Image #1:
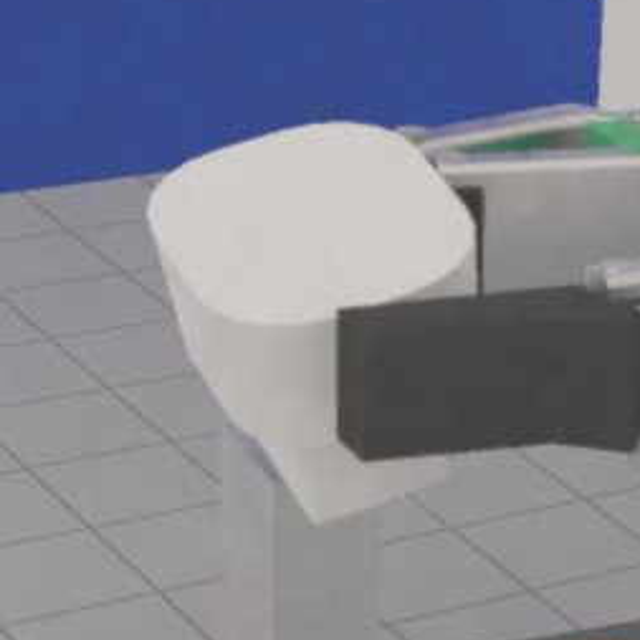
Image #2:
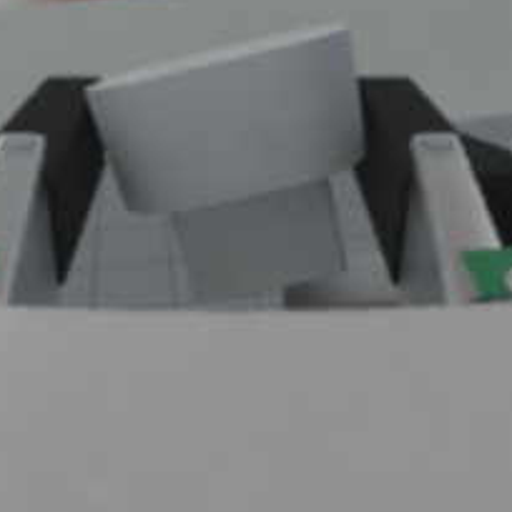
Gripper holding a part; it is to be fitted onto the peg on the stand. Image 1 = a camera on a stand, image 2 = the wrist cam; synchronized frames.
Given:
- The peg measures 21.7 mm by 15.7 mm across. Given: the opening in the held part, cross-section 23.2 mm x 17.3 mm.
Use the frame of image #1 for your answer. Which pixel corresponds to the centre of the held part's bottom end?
(349, 450)
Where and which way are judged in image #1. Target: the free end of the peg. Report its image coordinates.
(301, 445)
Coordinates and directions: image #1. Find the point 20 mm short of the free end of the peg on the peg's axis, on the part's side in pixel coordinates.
(302, 311)
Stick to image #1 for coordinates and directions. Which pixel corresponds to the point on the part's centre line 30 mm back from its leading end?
(318, 270)
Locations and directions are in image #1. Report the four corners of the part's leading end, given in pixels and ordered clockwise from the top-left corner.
(246, 423), (381, 378), (453, 478), (314, 527)
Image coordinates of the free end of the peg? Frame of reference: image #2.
(341, 277)
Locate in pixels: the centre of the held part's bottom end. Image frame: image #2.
(269, 268)
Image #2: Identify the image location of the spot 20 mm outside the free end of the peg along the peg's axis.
(342, 178)
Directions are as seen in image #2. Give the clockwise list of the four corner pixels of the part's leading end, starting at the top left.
(201, 264), (336, 234), (349, 272), (192, 306)
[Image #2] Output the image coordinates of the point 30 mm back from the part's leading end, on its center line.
(228, 101)
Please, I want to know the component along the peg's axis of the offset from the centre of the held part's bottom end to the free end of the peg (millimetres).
4 mm
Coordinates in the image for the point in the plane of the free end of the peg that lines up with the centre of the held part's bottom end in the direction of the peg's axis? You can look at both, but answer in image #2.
(270, 289)
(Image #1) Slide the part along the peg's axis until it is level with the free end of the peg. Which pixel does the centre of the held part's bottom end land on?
(348, 479)
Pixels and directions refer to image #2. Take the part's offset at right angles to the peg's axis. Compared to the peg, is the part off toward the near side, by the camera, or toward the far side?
Toward the near side, 3 mm.
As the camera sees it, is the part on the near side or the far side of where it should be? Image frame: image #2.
the near side
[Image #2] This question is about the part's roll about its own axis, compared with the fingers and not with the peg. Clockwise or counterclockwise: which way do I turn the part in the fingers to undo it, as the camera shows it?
counterclockwise
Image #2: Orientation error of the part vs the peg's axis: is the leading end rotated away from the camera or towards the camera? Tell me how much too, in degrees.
towards, 12 degrees
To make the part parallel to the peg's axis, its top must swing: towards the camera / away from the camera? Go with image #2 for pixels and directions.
towards
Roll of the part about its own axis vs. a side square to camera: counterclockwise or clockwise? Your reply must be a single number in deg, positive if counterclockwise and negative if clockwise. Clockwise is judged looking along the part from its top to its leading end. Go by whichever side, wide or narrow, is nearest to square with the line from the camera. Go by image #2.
-4
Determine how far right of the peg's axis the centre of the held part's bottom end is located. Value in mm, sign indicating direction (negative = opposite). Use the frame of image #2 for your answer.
-13
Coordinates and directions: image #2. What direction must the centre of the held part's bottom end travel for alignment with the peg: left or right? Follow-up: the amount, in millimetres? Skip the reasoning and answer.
right, 13 mm
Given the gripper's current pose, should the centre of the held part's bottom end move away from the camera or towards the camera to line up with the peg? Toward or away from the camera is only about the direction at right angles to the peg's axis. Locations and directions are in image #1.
away
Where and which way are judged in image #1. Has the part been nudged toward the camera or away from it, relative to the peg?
Toward it
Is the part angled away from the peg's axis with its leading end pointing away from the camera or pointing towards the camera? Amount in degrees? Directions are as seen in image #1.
away, 14 degrees
